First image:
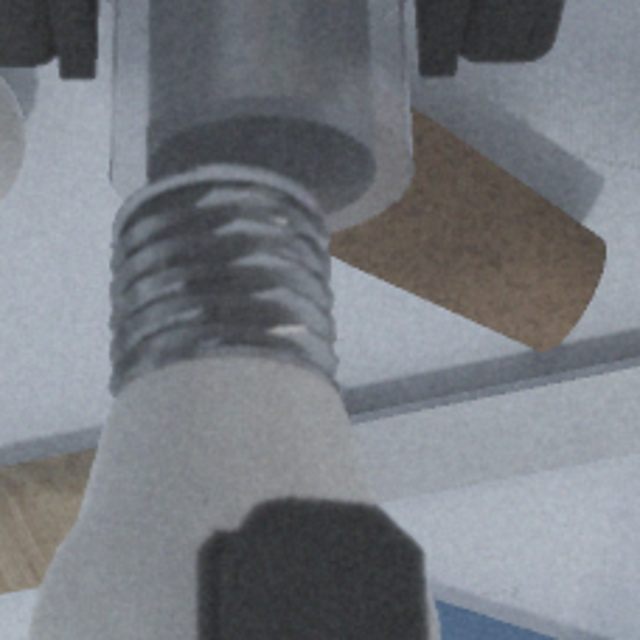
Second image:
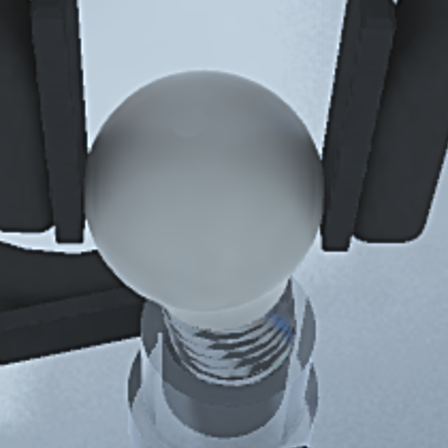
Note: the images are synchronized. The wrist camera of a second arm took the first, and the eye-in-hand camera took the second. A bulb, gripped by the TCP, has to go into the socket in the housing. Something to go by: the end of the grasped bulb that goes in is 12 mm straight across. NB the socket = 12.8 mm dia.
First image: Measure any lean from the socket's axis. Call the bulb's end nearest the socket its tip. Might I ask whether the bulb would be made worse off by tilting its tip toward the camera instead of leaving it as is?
No
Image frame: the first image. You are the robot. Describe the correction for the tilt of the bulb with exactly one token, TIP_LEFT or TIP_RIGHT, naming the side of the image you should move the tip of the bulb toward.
TIP_RIGHT
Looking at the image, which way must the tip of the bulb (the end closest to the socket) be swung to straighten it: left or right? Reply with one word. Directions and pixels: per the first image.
right
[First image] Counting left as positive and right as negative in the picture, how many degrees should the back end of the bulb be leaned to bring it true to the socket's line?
2°
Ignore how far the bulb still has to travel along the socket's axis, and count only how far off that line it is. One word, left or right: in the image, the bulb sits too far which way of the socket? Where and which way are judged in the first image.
left
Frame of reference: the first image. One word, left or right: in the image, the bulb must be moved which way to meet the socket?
right
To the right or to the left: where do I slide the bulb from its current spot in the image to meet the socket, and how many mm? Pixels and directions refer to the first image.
To the right, 2 mm
